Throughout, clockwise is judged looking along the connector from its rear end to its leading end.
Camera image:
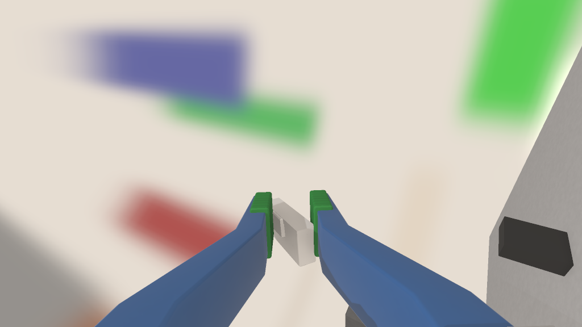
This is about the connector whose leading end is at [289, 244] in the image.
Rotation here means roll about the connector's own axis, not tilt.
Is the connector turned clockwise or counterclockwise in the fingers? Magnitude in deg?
Counterclockwise, 24 deg
